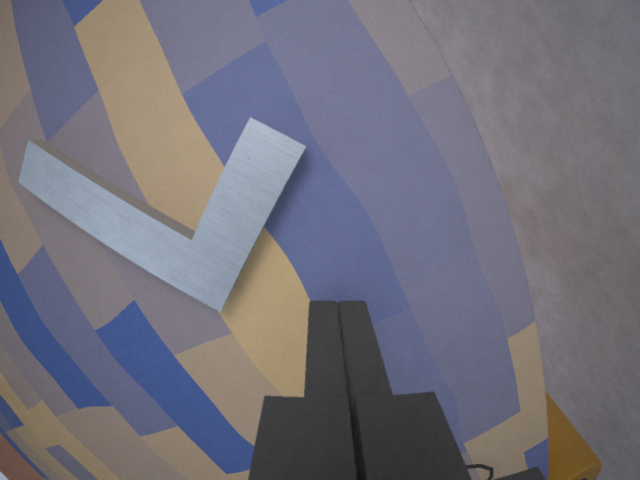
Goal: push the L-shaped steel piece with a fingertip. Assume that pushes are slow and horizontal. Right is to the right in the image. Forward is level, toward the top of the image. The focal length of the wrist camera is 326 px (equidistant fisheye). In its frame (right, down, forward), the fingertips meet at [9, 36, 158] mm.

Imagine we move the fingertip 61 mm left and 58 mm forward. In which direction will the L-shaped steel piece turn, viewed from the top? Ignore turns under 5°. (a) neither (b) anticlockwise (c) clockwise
b
